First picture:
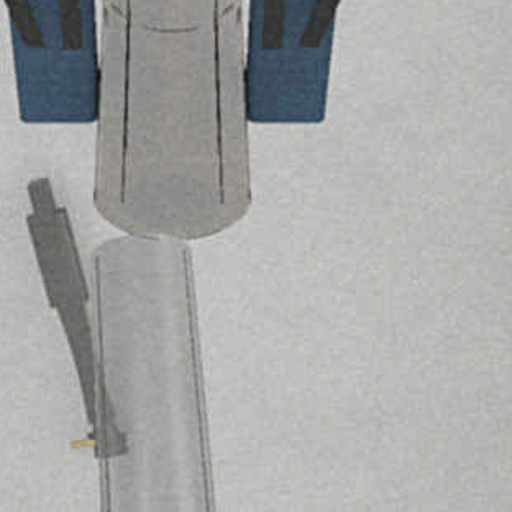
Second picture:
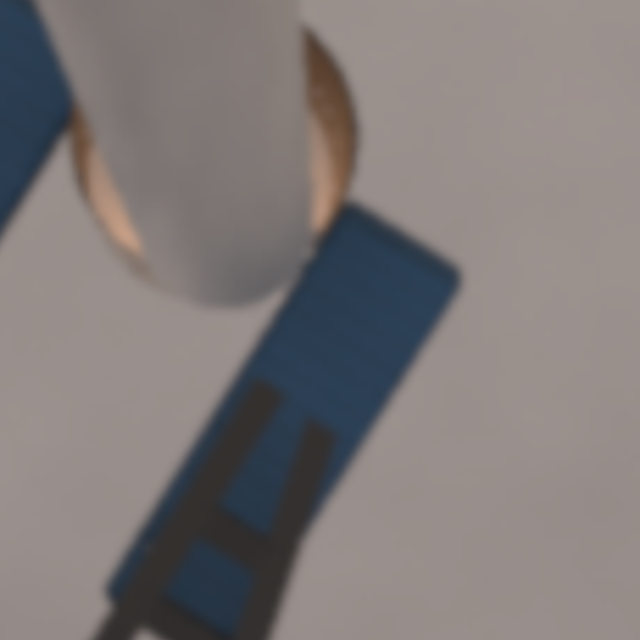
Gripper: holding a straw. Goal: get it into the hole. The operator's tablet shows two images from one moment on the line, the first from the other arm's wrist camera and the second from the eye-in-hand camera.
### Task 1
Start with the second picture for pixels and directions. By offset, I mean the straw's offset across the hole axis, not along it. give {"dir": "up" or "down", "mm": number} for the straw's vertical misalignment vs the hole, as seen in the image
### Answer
{"dir": "down", "mm": 5.3}
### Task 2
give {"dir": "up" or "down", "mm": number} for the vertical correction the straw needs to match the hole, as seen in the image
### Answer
{"dir": "up", "mm": 5.3}
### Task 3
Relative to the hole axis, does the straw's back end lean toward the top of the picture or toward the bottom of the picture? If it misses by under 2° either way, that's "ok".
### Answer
Up
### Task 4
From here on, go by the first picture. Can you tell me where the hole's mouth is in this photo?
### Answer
(172, 202)
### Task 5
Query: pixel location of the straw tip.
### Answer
(140, 256)
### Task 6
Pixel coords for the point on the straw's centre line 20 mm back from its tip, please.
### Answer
(153, 443)
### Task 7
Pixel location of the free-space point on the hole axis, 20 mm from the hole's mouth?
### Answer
(172, 368)
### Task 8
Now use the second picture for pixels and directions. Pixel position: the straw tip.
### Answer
(225, 218)
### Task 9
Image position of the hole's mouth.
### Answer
(214, 137)
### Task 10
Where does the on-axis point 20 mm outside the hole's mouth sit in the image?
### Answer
(216, 115)
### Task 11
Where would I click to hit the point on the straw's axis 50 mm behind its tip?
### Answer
(193, 85)
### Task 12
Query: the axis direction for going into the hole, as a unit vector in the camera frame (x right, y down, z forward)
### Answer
[-0.01, 0.16, 0.99]
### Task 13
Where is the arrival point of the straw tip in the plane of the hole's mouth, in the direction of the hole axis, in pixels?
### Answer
(223, 224)
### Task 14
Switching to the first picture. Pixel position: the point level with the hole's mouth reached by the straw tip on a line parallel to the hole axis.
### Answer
(142, 182)
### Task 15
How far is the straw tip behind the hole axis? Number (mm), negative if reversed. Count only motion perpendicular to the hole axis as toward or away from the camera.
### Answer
-4.1
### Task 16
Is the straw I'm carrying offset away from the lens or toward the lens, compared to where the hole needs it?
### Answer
It's offset toward the lens.
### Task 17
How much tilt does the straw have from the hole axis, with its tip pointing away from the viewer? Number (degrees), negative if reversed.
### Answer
-3
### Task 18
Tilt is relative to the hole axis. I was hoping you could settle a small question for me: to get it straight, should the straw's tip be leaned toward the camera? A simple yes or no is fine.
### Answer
No
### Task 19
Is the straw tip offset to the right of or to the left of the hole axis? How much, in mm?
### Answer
Left, 3.4 mm
